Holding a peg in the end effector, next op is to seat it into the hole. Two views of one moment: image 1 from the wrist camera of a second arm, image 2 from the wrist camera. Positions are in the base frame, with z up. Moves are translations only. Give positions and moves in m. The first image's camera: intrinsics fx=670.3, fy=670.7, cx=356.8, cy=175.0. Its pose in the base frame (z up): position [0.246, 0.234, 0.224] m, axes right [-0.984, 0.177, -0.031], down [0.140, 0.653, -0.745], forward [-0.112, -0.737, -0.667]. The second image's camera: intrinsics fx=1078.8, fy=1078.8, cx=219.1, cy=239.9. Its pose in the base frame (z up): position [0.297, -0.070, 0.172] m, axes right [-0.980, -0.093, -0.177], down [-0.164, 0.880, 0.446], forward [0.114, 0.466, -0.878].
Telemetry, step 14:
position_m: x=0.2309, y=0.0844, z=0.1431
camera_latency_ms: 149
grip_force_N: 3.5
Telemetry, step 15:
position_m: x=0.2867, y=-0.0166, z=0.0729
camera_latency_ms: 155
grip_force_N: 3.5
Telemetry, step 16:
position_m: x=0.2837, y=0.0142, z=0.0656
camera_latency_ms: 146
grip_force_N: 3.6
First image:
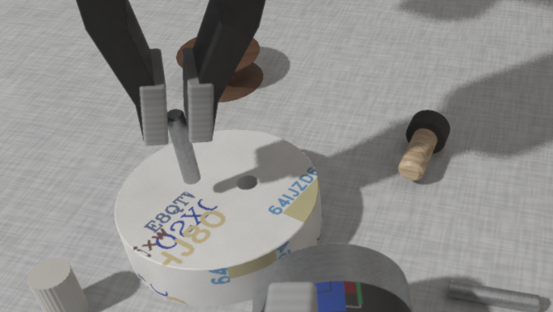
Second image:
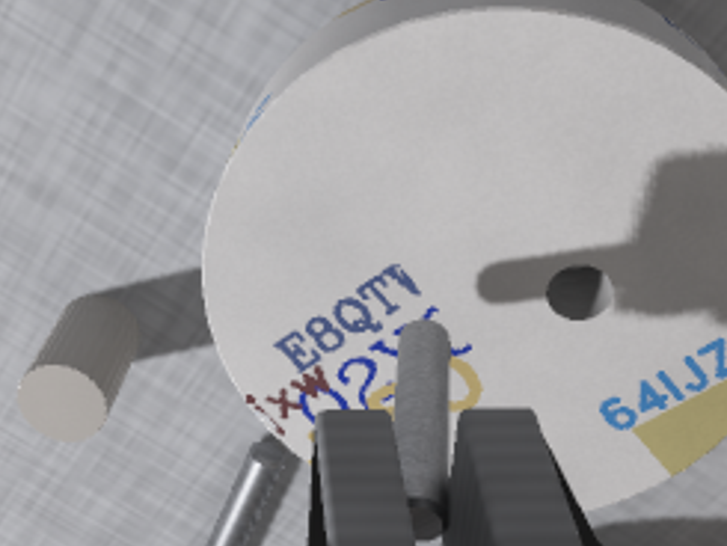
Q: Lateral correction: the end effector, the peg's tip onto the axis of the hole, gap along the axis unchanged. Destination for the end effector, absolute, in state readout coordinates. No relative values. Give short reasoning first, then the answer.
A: Now at x=0.2837, y=0.0142, z=0.0656
Move by x=-0.0221, y=-0.0055, z=0.0000
x: 0.2837 - 0.0221 = 0.2616
y: 0.0142 - 0.0055 = 0.0087
z: 0.0656 + 0.0000 = 0.0656
So: x=0.2616, y=0.0087, z=0.0656
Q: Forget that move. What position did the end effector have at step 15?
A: x=0.2867, y=-0.0166, z=0.0729
